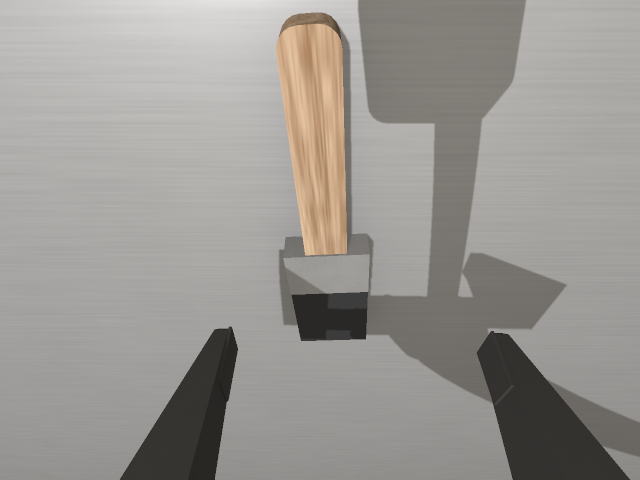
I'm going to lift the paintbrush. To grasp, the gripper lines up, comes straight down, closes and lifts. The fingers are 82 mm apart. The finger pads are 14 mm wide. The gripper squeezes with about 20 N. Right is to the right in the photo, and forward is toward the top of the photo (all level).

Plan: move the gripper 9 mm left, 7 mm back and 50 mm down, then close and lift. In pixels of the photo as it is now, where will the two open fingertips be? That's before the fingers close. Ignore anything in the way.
(237, 244) and (422, 248)

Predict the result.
It's held firmly, and lifts cleanly.
